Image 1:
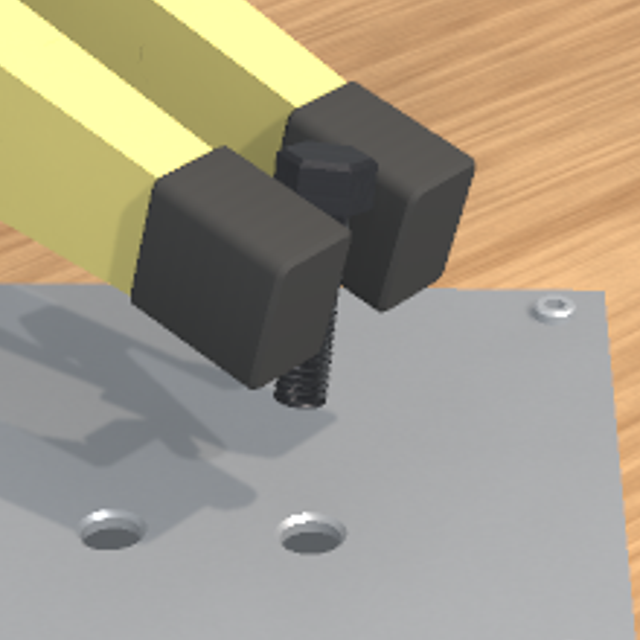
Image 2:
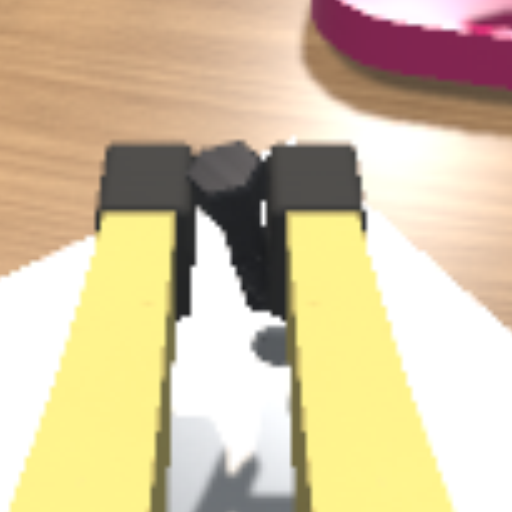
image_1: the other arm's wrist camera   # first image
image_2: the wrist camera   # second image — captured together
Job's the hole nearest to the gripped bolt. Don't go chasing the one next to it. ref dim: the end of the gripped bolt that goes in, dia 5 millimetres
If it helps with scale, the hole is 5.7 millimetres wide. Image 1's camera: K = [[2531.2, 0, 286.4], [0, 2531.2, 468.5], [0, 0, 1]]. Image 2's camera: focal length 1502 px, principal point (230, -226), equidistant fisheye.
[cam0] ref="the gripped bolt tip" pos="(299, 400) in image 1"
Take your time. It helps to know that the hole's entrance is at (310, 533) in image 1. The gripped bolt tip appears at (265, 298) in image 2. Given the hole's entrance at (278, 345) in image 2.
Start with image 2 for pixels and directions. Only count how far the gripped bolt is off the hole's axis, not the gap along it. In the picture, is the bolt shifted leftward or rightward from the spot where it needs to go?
It's shifted leftward.
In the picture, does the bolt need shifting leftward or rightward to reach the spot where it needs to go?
It needs shifting rightward.
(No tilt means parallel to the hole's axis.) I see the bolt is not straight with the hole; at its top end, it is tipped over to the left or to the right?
It is tipped to the left.
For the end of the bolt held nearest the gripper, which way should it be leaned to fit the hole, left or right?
right
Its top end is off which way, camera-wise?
Toward the camera.
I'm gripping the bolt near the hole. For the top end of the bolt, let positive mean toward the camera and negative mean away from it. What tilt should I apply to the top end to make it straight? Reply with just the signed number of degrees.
-3
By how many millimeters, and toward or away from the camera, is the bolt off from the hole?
3 mm toward the camera.
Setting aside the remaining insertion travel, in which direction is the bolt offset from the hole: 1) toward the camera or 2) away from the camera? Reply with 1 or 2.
1
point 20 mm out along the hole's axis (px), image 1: (307, 346)
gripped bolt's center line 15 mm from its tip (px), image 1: (317, 241)
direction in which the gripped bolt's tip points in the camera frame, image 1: [-0.11, 0.93, 0.37]
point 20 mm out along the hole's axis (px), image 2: (285, 238)
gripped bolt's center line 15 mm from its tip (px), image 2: (239, 216)
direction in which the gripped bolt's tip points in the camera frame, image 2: [0.21, 0.84, 0.51]
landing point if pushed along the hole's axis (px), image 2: (262, 362)
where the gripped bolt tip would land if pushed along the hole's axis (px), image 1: (301, 513)
